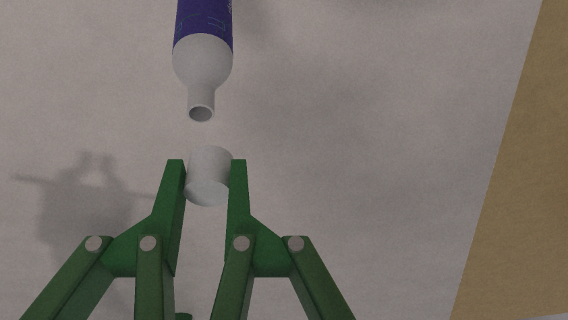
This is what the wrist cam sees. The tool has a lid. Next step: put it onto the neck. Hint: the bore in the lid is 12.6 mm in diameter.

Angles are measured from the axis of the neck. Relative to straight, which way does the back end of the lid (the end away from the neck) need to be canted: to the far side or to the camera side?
Far side
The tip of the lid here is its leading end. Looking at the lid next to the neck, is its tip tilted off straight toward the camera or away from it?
Its tip is tilted off away from the camera.
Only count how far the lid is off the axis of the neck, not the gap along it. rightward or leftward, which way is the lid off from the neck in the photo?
rightward
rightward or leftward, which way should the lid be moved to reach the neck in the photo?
leftward
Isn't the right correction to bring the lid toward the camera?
No
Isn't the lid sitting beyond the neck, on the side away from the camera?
No
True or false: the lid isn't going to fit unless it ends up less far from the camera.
False
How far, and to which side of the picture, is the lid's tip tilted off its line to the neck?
4° to the right
